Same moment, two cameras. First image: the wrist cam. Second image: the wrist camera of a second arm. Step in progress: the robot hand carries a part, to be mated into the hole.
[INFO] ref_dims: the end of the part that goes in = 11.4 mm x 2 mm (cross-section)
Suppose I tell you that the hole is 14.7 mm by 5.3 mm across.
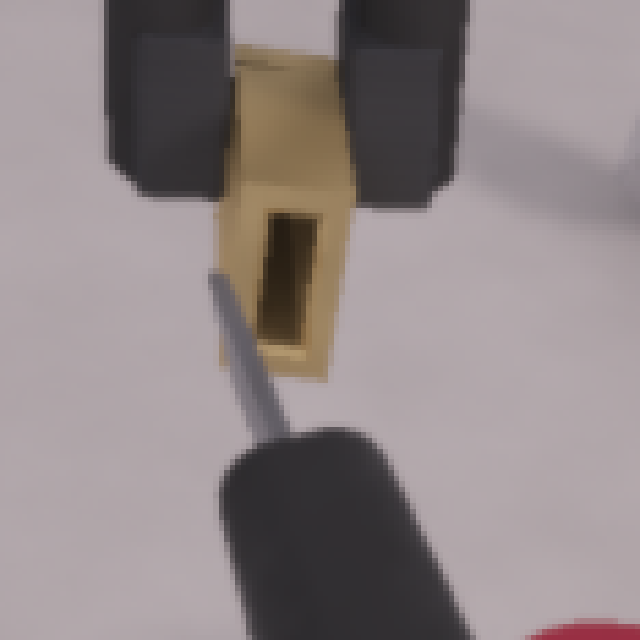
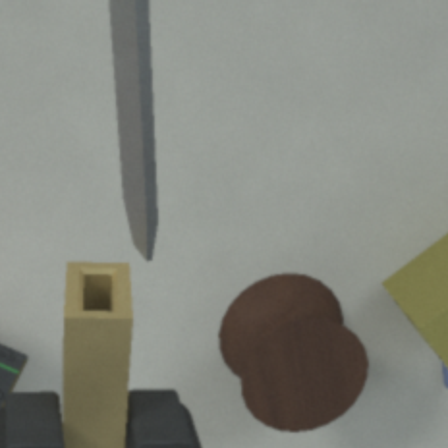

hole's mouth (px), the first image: [286, 284]
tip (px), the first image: [218, 301]
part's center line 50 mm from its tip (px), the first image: [299, 507]
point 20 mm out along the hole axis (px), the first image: [293, 365]
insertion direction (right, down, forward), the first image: [-0.09, -0.62, 0.78]
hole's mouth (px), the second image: [98, 288]
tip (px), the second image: [142, 252]
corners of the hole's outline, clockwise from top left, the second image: [83, 269], [112, 270], [113, 309], [83, 308]
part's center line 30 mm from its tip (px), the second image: [132, 71]
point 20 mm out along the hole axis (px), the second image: [102, 178]
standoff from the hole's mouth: 7.3 mm
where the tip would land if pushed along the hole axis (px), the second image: [139, 290]
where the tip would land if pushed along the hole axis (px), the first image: [217, 272]
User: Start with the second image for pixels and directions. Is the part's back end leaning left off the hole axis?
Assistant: yes
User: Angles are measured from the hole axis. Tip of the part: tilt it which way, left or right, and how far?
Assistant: 7° to the left
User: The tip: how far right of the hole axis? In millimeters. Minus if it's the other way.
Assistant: 7.4
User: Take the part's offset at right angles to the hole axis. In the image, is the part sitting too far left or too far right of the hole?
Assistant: Right
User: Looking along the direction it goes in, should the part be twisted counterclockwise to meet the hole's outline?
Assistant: No.
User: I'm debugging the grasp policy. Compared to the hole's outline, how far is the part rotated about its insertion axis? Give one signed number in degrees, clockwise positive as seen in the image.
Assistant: -19°
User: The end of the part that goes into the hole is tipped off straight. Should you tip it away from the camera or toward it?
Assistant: toward
